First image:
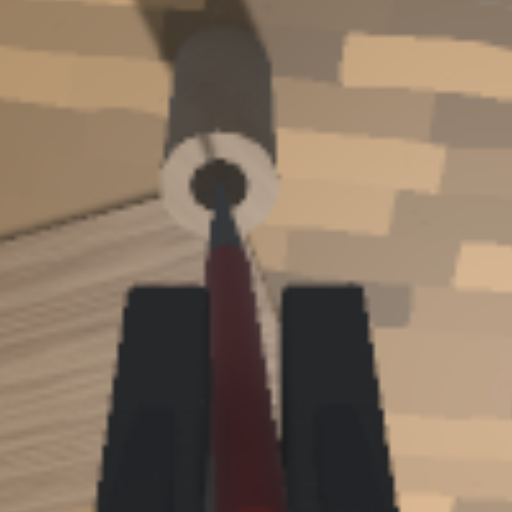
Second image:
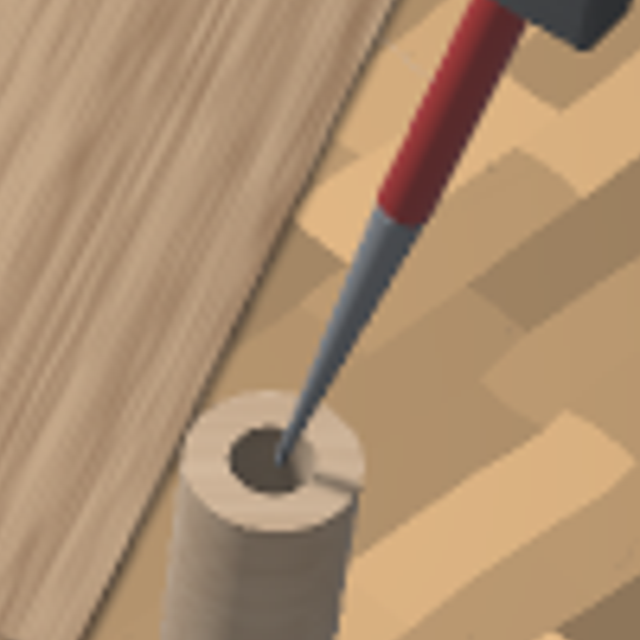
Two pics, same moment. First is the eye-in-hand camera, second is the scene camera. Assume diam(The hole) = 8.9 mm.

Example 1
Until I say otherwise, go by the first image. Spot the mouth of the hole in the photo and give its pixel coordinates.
(219, 185)

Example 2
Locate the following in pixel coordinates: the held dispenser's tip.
(219, 182)

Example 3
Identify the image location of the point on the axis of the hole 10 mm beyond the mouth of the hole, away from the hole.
(218, 214)

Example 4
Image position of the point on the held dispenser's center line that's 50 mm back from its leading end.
(227, 270)

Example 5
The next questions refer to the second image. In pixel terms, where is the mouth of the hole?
(272, 460)

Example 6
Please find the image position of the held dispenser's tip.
(278, 463)

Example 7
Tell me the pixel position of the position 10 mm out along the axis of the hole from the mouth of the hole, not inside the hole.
(282, 394)

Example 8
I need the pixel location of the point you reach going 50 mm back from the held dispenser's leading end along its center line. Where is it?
(411, 192)

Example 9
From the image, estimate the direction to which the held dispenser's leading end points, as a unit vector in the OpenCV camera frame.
[-0.12, 0.37, 0.92]

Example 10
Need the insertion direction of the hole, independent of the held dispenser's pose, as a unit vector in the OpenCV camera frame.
[0.02, 0.53, 0.85]

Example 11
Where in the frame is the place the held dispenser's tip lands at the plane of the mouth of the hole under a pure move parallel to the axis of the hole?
(278, 464)

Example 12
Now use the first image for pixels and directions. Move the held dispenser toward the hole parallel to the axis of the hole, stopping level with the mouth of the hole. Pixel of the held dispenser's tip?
(219, 181)

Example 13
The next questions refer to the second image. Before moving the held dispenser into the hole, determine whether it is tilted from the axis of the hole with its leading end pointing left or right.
Left

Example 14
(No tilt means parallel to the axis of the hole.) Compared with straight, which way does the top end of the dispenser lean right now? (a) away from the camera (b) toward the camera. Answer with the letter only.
b

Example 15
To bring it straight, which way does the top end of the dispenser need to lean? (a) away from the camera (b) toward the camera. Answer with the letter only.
a
